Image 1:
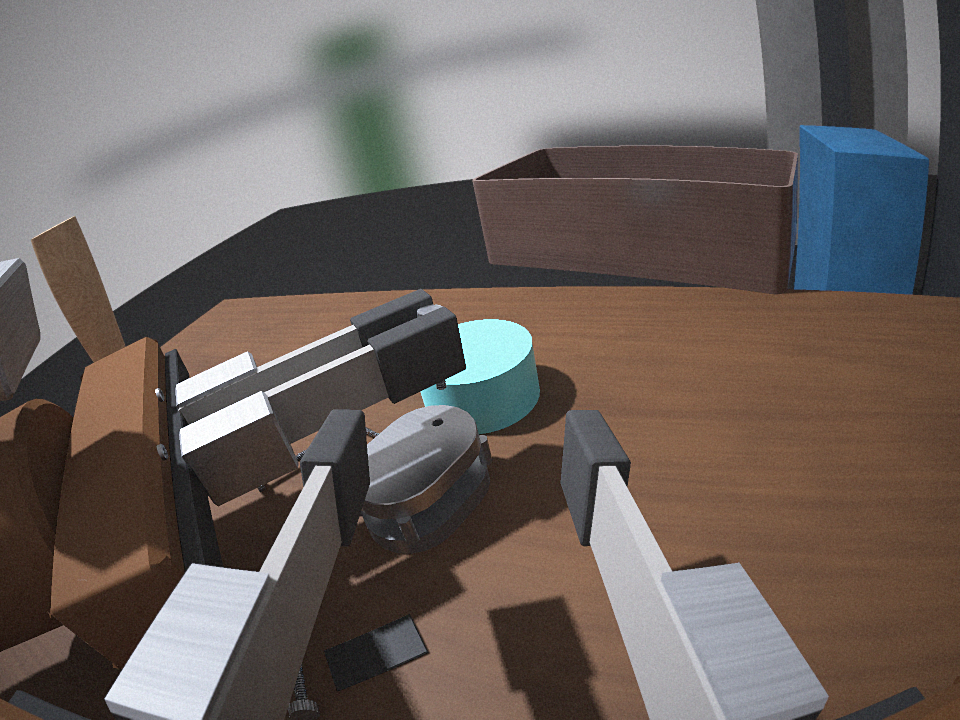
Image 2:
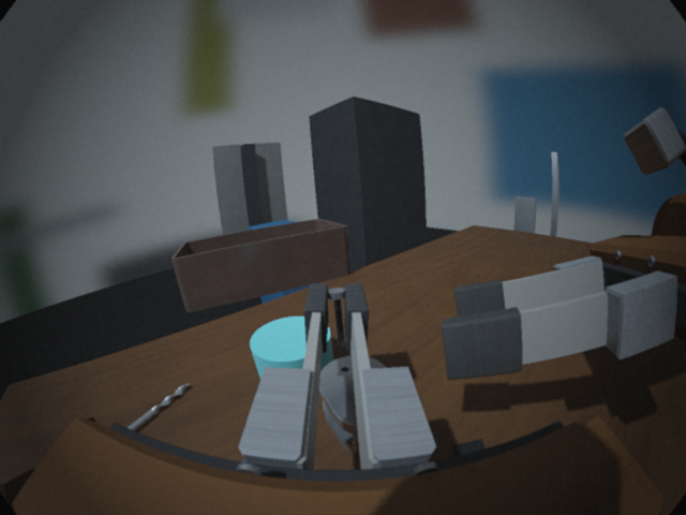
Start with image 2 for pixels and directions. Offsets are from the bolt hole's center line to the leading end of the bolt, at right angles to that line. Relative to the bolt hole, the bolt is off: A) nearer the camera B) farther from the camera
B
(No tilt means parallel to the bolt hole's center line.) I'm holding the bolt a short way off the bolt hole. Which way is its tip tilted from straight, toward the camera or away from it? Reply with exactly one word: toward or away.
toward
